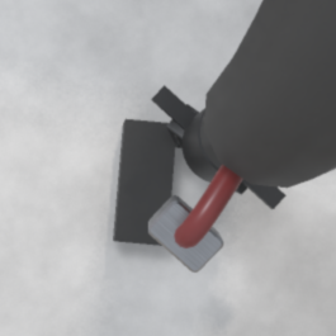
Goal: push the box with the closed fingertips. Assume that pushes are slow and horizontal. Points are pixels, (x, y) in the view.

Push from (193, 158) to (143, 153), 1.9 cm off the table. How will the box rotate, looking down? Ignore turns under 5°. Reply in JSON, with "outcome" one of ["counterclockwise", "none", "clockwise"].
{"outcome": "counterclockwise"}
